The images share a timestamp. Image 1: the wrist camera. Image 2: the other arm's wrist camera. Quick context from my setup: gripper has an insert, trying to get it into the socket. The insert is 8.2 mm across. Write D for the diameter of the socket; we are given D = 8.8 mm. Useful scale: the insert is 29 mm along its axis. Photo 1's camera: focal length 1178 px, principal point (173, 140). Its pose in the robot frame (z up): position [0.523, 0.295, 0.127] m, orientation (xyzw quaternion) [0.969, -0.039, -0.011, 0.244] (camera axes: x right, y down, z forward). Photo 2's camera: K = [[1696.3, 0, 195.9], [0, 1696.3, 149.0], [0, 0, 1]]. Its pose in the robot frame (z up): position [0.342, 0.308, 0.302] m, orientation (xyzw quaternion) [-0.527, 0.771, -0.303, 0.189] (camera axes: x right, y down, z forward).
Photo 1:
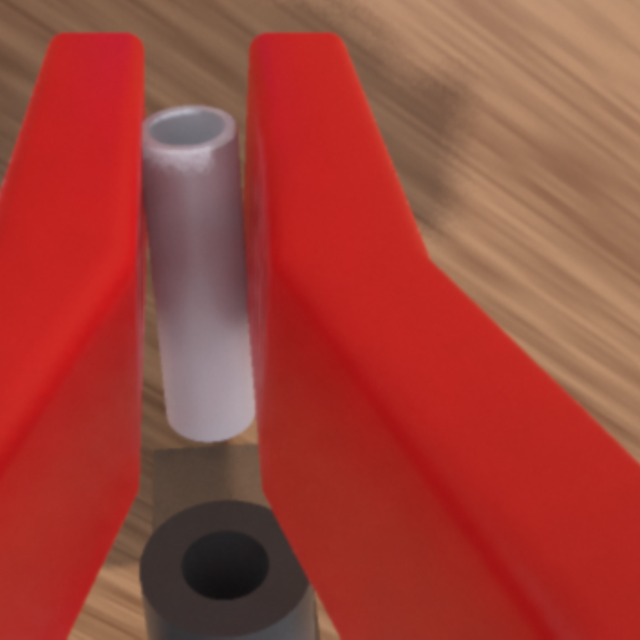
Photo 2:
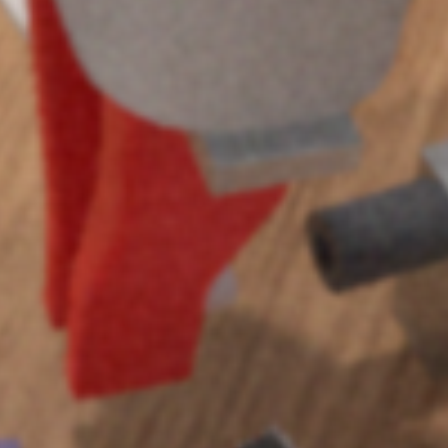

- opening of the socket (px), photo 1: (225, 564)
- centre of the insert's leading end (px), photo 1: (211, 410)
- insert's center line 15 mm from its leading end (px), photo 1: (199, 275)
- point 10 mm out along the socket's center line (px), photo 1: (218, 490)
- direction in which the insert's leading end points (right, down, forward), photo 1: [0.08, 0.88, 0.47]
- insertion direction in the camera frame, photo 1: [0.08, 0.88, 0.47]
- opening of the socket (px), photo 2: (324, 252)
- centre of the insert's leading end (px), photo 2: (229, 281)
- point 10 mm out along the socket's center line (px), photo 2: (277, 267)
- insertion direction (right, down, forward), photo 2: [0.93, -0.26, 0.27]
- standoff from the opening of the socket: 19.9 mm
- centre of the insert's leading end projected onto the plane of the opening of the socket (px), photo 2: (324, 253)
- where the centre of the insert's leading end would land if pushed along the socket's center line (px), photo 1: (224, 564)
